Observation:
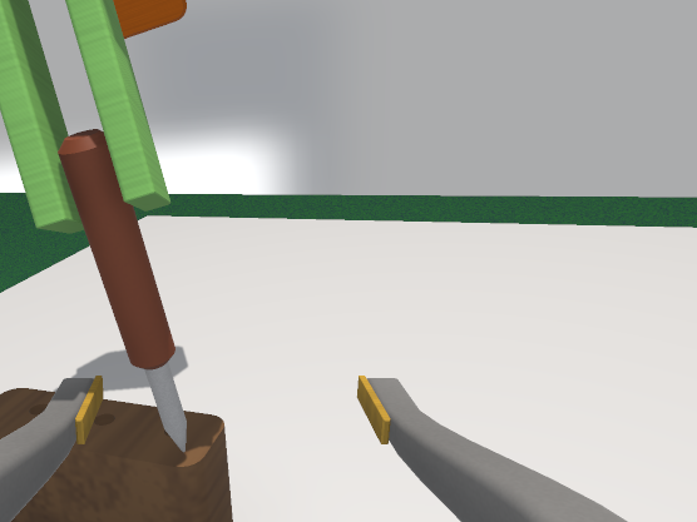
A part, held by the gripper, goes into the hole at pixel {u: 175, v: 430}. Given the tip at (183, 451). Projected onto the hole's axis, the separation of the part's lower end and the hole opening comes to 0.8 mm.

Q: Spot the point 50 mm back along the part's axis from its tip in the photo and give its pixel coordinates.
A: (127, 276)
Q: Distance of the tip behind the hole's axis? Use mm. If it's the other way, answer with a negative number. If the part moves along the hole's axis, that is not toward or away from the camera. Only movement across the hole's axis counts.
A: -11.3
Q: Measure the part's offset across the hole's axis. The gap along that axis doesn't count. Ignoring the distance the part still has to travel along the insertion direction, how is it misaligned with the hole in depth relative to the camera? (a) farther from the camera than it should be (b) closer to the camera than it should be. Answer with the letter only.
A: b
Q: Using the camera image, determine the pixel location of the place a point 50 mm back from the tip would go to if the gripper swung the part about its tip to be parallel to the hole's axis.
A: (161, 263)
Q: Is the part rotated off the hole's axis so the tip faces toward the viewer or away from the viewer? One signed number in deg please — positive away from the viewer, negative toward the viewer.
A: +5
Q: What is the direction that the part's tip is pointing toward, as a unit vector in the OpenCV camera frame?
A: [0.22, 0.85, 0.49]
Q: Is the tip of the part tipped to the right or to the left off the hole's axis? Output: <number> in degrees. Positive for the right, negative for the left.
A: +9
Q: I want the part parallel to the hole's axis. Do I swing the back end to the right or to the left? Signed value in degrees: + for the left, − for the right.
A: -9
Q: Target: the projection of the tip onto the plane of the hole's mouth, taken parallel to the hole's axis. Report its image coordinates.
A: (184, 453)
